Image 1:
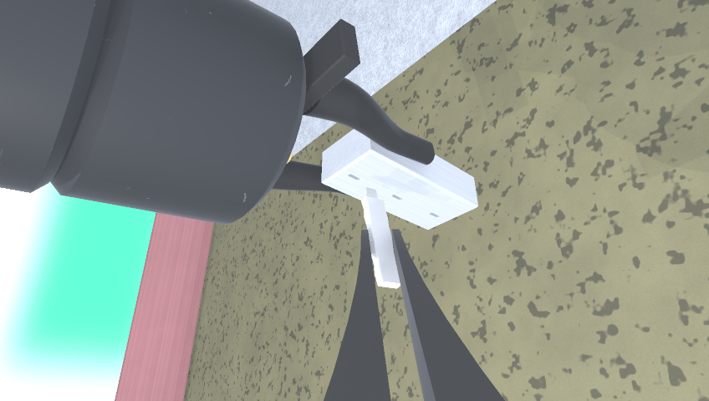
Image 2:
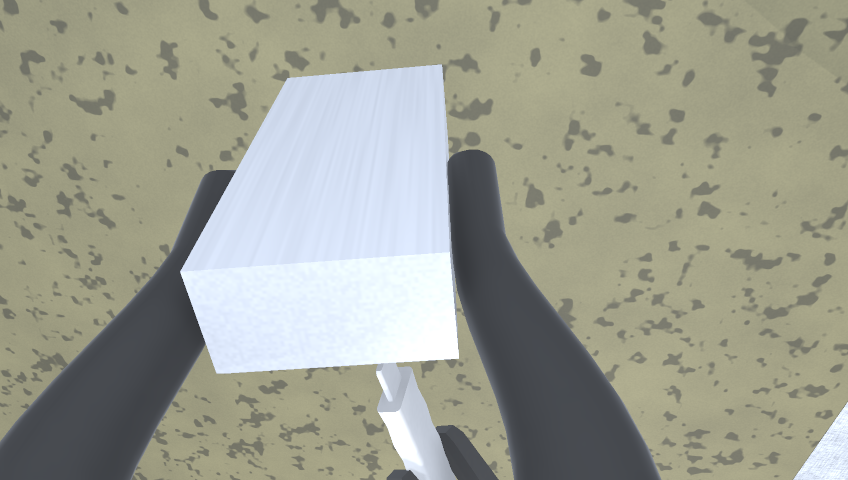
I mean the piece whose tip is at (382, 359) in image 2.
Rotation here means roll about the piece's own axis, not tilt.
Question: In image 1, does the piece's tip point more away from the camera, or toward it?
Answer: away
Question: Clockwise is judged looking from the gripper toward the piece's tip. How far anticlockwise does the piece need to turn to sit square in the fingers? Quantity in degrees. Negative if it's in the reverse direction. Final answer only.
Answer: 28
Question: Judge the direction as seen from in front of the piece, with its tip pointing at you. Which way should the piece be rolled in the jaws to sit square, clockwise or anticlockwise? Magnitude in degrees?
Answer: clockwise, 28 deg
